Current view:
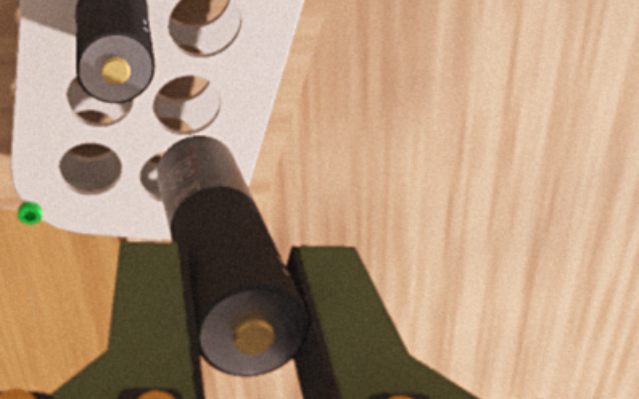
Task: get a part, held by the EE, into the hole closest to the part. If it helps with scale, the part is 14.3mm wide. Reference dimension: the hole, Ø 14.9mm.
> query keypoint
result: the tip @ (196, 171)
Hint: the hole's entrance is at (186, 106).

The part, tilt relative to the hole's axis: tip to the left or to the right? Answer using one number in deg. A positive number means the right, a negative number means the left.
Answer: -3
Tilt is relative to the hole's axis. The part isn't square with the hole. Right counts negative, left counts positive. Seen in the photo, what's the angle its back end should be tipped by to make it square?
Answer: 3°
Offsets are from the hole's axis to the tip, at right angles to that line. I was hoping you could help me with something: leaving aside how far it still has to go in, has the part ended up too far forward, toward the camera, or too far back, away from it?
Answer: forward
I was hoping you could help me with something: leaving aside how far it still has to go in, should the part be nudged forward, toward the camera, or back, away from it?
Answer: back
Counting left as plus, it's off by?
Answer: 0.6 mm
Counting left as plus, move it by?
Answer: -0.6 mm
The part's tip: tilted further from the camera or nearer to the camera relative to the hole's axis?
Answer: Further
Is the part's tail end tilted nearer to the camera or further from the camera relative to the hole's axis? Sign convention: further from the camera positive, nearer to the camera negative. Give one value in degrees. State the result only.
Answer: -10
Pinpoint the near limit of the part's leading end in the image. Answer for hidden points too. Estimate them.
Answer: (188, 135)
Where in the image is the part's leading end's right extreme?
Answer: (235, 162)
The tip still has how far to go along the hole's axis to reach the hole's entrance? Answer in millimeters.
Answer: 32.7 mm
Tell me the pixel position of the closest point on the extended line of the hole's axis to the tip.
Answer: (204, 195)
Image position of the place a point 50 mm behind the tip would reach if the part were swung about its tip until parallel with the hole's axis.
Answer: (238, 387)
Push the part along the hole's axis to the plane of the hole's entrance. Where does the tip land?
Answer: (179, 84)
